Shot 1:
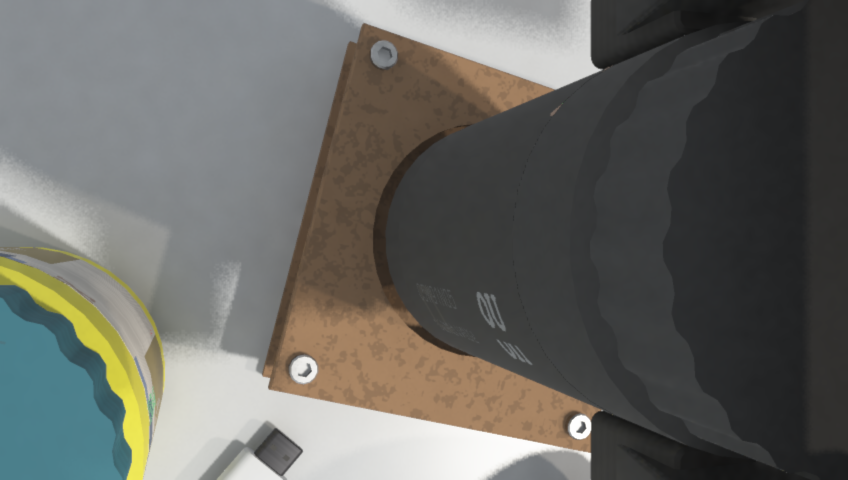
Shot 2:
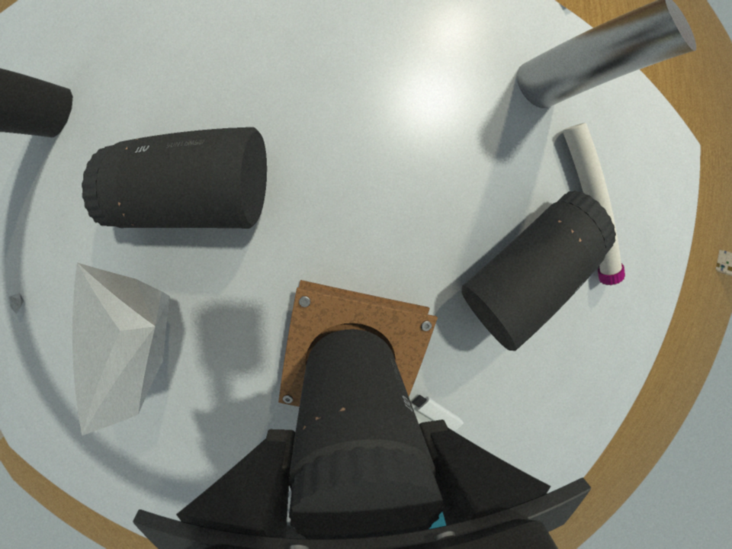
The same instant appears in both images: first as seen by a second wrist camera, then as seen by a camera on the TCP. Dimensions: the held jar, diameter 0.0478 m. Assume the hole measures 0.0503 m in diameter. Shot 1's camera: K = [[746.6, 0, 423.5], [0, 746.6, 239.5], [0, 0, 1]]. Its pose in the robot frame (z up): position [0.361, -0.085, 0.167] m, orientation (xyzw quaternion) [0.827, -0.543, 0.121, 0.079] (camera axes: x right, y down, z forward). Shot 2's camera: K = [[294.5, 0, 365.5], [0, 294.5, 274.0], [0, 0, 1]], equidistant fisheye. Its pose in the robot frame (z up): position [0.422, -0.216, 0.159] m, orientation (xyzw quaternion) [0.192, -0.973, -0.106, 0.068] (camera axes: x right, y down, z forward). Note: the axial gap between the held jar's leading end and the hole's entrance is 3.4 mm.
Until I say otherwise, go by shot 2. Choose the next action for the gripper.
It's lined up and straight, so slide it straight in.
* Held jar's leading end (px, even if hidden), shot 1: [493, 240]
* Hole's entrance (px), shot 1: [486, 240]
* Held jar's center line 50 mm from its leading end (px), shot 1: [622, 240]
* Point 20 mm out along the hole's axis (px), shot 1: [525, 240]
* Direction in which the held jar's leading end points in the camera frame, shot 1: [-0.29, 0.00, 0.96]
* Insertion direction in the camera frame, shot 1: [-0.29, 0.00, 0.96]
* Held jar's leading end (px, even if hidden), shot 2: [350, 367]
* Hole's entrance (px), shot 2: [350, 364]
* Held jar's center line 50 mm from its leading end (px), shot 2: [357, 430]
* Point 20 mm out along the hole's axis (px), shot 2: [352, 384]
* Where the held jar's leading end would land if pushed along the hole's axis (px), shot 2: [350, 364]
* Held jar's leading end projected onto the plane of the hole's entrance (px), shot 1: [487, 240]
